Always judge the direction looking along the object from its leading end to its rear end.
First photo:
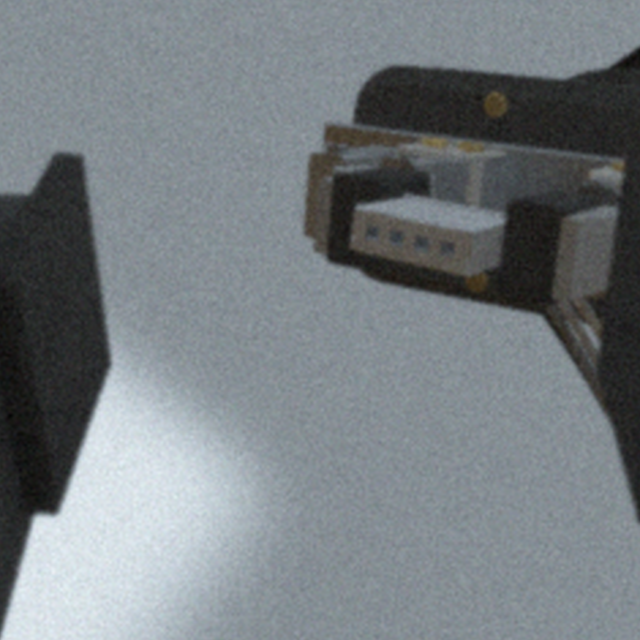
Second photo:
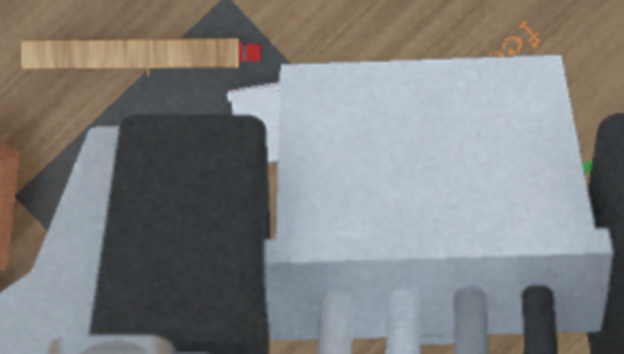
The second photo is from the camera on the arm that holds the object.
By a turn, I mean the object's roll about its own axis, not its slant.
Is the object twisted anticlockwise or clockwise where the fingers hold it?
clockwise
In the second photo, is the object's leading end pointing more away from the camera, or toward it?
away
